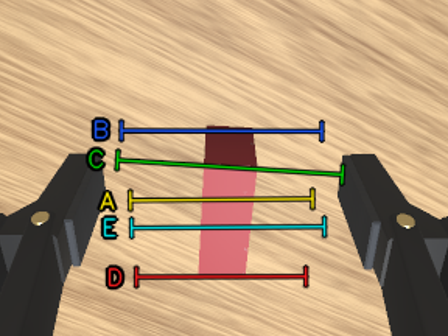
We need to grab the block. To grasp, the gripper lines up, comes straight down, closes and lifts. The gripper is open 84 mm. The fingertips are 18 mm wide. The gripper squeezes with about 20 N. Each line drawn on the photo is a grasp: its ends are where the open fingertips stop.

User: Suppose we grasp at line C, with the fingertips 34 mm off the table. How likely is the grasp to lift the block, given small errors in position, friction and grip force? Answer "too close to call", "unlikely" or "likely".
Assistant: unlikely
